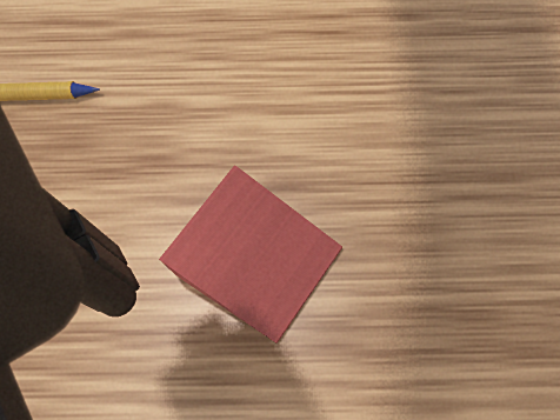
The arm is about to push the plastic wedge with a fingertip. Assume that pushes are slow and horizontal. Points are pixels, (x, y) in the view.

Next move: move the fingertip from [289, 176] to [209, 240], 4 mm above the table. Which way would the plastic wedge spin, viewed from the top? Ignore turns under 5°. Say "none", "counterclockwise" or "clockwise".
counterclockwise
